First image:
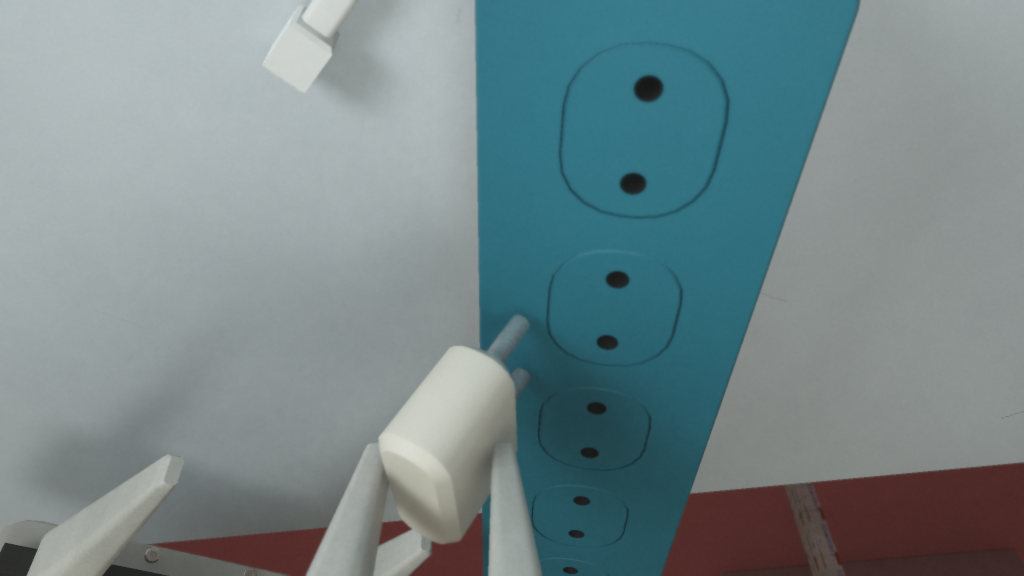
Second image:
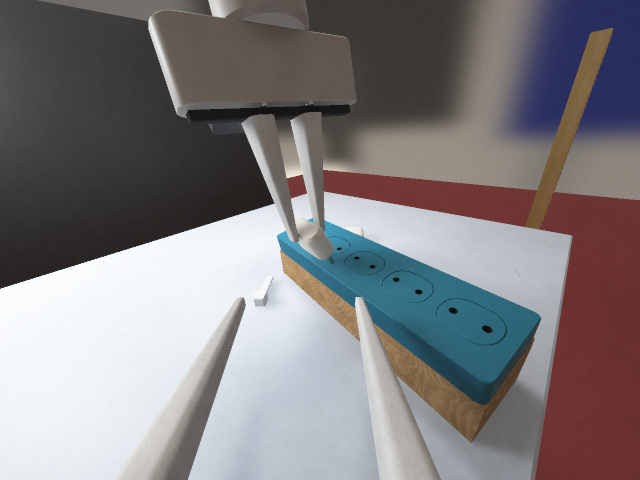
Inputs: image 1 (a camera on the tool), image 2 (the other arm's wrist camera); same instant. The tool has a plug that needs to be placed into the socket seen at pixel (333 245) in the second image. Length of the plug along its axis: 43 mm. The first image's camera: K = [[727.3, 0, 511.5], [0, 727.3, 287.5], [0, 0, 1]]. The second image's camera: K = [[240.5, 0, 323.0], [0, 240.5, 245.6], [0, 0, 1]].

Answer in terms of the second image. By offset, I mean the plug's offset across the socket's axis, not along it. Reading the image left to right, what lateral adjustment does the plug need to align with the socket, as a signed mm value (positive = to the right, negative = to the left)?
+9.4 mm

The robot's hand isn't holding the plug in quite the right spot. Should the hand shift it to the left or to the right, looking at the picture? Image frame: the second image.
It should shift it to the right.

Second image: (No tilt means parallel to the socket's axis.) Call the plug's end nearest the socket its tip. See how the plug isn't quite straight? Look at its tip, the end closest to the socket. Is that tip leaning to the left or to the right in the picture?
Right

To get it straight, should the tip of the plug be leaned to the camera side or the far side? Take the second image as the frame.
Lean it 15° to the camera side.

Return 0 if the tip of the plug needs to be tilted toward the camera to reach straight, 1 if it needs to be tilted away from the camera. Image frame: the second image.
0

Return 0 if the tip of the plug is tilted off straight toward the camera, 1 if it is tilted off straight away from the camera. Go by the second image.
1

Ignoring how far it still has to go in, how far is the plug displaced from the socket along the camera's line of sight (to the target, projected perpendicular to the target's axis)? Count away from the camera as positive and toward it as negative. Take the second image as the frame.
-20.8 mm

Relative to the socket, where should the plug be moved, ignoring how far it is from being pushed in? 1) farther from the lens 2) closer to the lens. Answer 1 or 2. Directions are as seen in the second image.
1

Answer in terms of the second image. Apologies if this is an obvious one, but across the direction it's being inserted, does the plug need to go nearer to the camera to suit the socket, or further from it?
further
